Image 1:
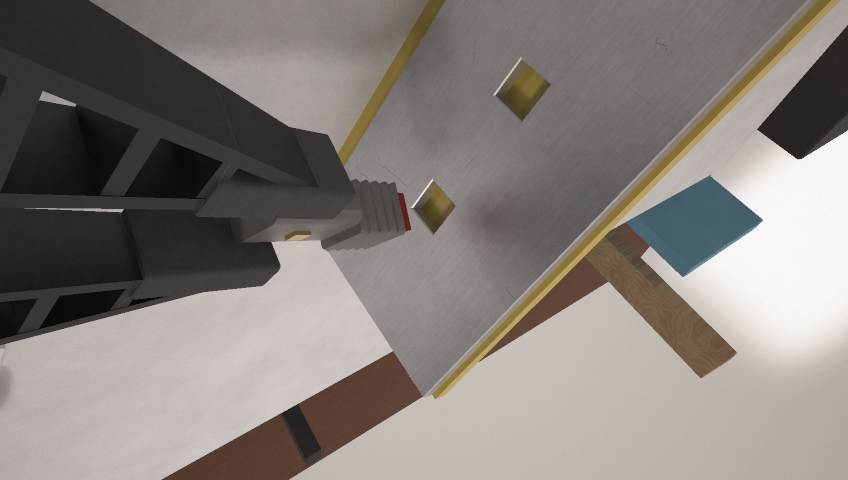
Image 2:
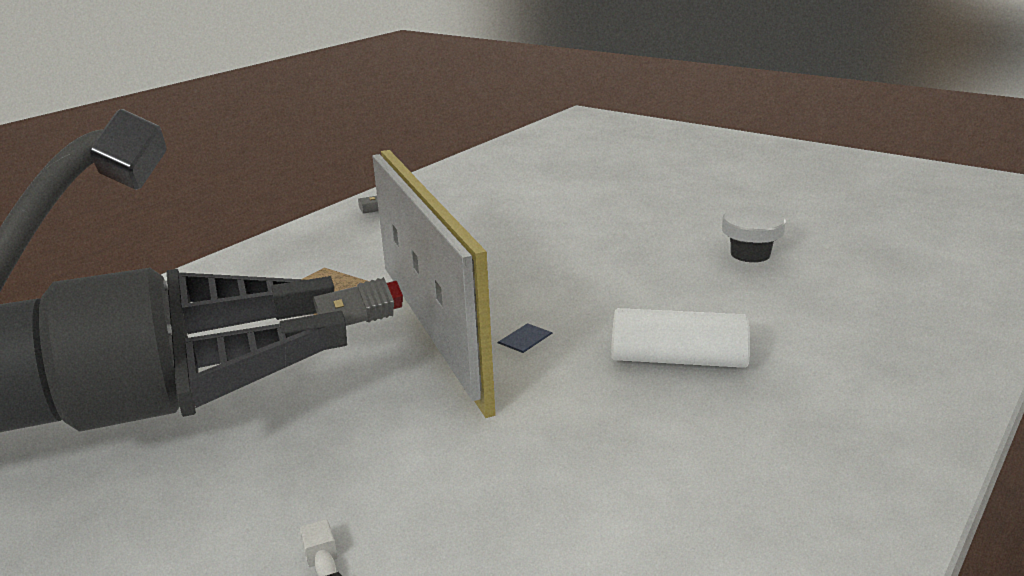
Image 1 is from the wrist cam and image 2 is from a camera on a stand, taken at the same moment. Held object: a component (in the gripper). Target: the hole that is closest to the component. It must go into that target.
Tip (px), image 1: (395, 217)
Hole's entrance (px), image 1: (432, 207)
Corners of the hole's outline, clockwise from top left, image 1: (432, 180), (454, 206), (432, 233), (412, 208)
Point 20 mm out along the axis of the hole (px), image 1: (389, 205)
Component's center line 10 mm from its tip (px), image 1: (368, 216)
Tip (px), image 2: (399, 293)
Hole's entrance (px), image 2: (438, 293)
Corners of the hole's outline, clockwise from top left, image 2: (434, 279), (440, 288), (442, 308), (435, 298)
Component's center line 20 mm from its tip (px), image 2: (362, 303)
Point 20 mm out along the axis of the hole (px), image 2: (402, 301)
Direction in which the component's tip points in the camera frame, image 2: [0.91, -0.24, 0.34]
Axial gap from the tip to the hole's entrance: 21 mm
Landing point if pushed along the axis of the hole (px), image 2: (437, 285)
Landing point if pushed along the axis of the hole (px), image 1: (440, 217)
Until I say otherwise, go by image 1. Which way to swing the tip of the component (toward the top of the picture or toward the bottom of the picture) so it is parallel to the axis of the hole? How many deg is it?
0°
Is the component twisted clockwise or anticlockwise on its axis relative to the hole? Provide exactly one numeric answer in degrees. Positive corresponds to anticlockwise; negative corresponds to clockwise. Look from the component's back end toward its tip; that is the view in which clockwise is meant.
-29
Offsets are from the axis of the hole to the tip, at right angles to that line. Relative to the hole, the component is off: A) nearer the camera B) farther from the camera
A
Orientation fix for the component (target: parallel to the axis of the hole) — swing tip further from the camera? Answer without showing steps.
Yes
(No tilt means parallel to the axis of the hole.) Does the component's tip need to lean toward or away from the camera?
It needs to lean away from the camera.
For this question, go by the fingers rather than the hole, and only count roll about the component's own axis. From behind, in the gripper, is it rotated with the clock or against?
with
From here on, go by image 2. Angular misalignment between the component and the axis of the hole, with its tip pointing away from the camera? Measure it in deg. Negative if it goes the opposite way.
1
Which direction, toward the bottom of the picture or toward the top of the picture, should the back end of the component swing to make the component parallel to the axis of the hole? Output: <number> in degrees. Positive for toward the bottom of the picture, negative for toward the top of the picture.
-2
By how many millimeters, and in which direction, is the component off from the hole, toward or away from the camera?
2 mm toward the camera
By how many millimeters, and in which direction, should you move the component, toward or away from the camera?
2 mm away from the camera
